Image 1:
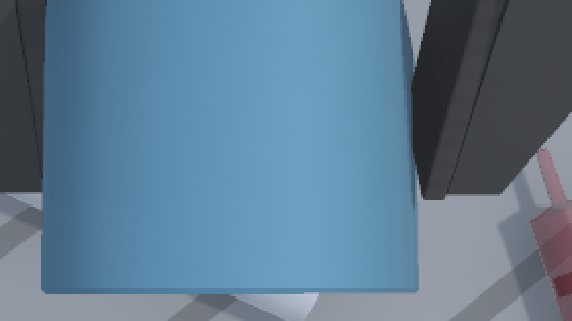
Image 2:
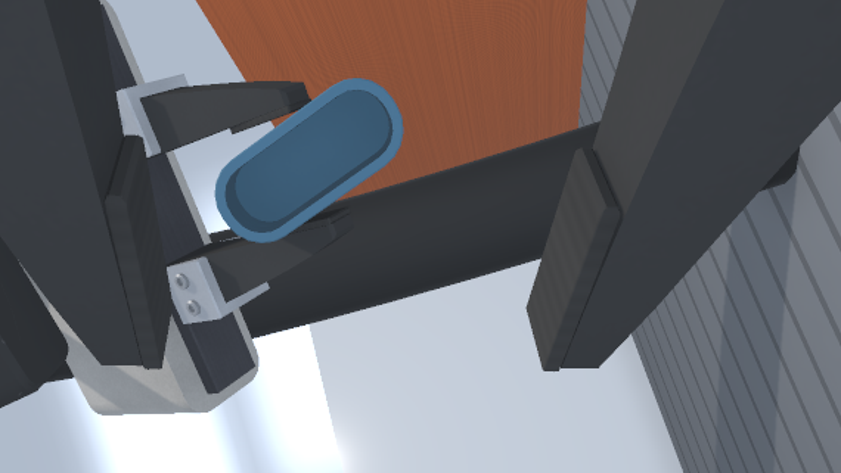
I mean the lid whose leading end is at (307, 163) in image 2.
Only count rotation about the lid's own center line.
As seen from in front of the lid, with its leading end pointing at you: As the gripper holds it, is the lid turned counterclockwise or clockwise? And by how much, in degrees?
counterclockwise, 15 degrees

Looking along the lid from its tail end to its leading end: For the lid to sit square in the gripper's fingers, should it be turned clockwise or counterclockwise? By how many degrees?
counterclockwise, 15 degrees

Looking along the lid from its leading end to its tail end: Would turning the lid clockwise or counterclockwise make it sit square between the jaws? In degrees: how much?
clockwise, 15 degrees

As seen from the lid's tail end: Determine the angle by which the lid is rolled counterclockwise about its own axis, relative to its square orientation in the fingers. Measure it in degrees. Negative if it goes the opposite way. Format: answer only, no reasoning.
-15
